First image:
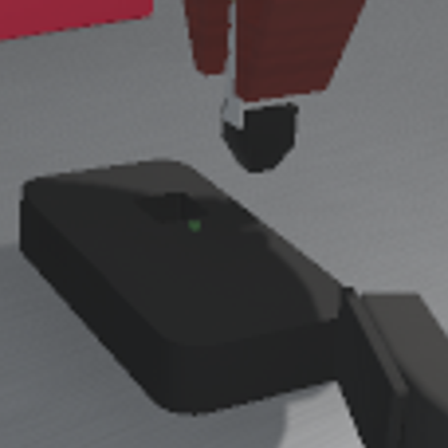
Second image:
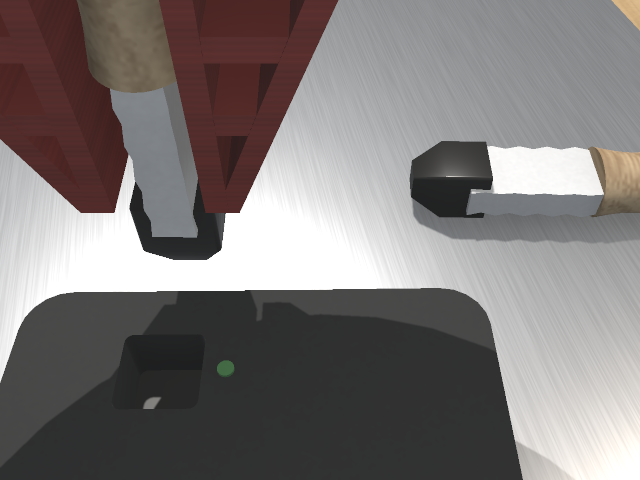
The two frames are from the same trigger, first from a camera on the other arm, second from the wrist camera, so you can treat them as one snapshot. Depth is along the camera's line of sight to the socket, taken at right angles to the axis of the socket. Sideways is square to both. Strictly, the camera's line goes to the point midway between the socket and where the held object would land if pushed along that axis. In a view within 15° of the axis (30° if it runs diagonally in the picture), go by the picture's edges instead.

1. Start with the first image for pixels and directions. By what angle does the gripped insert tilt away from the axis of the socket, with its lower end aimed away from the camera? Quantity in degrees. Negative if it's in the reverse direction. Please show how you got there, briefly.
If it were straight, the gripped insert would be seen about 67° from end-on
It's seen about 65° from end-on
Its upper end leans 67 - 65 = 2° closer to the camera, so its lower end points farther from the camera
So: 2
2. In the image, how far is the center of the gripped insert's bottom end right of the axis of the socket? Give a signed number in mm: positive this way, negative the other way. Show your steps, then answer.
Lower end at (255, 166), socket at (171, 206)
Gap along the axis ≈ 6.7 mm
Pushed straight in, it lands at (251, 203)
Its miss has a component of 79.4 px right
Scale that way ≈ 6.13 px/mm
Offset = 79.4 / 6.13 = 13.0 mm
So: 13.0
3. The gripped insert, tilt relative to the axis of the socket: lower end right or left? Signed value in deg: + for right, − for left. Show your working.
Lower end at (255, 166)
10 mm back along its center line: (260, 109)
If it were straight, that would be at (261, 109)
The difference has a component of 1.7 px left
At about 6.3 px/mm, that's 1.7 / 6.3 = 0.3 mm
Its upper end leans asin(0.3 / 10) = 2° that way, so its lower end points right
So: 2
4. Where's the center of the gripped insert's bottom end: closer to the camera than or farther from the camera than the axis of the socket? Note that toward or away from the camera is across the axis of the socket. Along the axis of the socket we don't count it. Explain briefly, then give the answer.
The first image: lower end at (255, 166), socket at (171, 206)
The second image: lower end at (192, 245), socket at (160, 370)
Let g be the gap along the axis, d the offset away from the first image's camera, and s the offset to the right in the first image
s ≈ 13.0 mm
In the first image it looks 7.7 mm out along the axis: 0.91 g + 0.42 d - 0.02 s = 7.7
In the second image it looks 8.8 mm across the axis (right is positive): -0.51 d + 0.86 s = 8.8
Solving: g = 6.6 mm, d = 4.7 mm
So: farther
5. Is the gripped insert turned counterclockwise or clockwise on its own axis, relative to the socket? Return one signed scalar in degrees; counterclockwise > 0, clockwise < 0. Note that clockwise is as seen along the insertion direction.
0
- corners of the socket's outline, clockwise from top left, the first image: (130, 199), (182, 190), (212, 214), (158, 223)
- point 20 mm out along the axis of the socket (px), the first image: (180, 90)
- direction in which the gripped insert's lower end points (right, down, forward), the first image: [-0.01, 0.82, 0.57]
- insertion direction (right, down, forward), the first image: [-0.05, 0.84, 0.54]
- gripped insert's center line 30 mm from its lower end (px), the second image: (141, 32)
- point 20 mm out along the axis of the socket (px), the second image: (117, 262)
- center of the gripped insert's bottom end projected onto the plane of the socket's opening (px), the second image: (200, 279)
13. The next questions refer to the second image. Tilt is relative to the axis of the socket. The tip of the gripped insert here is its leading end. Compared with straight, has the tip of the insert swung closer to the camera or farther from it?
farther
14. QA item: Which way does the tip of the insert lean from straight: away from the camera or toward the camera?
The tip leans 3° away from the camera.
